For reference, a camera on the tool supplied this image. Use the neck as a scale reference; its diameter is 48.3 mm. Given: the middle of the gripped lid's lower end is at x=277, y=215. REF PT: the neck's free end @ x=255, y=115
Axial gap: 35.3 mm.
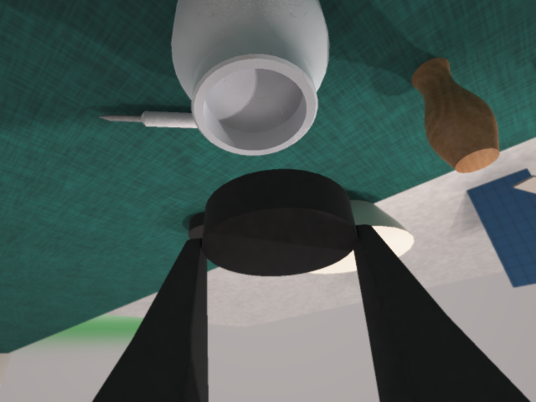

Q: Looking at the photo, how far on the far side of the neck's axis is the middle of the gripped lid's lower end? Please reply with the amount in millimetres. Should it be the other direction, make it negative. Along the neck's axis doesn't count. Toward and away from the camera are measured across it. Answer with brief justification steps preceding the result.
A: Leading end at x=277, y=215, neck at x=255, y=115
Gap along the axis ≈ 35.3 mm
Pushed straight on, it lands at x=270, y=144
Its miss has a component of 29.9 px farther from the camera
Scale that way ≈ 1.79 px/mm
Offset = 29.9 / 1.79 = 16.7 mm
So: 16.7
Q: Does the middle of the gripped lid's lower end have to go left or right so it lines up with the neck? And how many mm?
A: left, 5.0 mm
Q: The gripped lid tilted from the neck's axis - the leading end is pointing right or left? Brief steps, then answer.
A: Leading end at x=277, y=215
10 mm back along its center line: x=278, y=238
If it were straight, that would be at x=279, y=239
The difference has a component of 0.7 px left
At about 2.78 px/mm, that's 0.7 / 2.78 = 0.3 mm
Its back end leans asin(0.3 / 10) = 2° that way, so its leading end points right
So: right
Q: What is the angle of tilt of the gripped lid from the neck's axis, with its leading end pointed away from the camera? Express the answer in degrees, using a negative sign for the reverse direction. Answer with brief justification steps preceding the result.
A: Leading end at x=277, y=215
10 mm back along its center line: x=278, y=238
If it were straight, that would be at x=279, y=239
The difference has a component of 0.6 px closer to the camera
At about 1.14 px/mm, that's 0.6 / 1.14 = 0.5 mm
Its back end leans asin(0.5 / 10) = 3° that way, so its leading end points farther from the camera
So: 3
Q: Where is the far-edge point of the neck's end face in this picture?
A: x=259, y=155
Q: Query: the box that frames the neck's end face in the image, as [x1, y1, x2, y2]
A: [194, 59, 315, 155]
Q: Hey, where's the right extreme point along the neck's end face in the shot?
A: x=315, y=110
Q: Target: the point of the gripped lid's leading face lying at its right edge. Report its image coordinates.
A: x=348, y=210
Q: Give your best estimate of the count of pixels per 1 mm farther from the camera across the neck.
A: 2.0
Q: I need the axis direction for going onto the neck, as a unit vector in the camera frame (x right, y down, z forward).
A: [-0.07, -0.87, 0.49]
